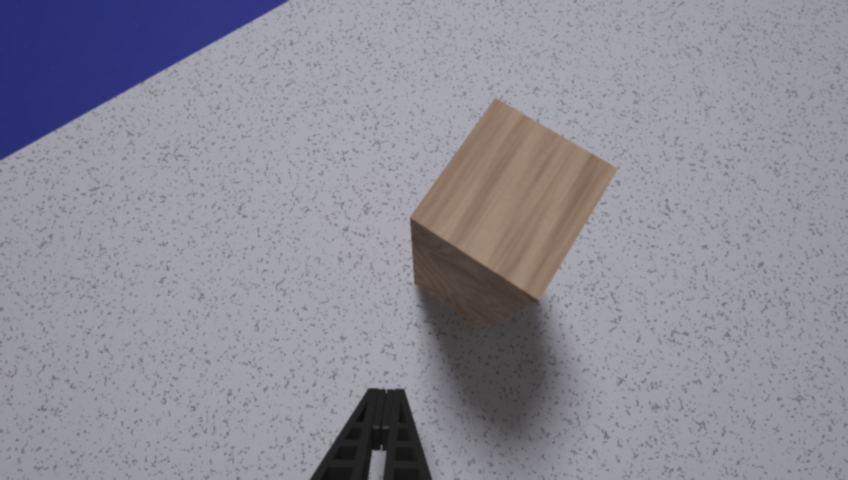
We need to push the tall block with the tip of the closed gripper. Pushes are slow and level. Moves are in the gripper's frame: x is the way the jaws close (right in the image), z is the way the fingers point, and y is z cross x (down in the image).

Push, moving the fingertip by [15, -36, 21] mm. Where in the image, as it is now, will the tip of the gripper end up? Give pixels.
[436, 269]

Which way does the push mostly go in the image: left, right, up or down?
up

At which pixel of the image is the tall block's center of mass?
[487, 242]

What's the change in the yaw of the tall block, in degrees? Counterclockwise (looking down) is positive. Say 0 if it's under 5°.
-15
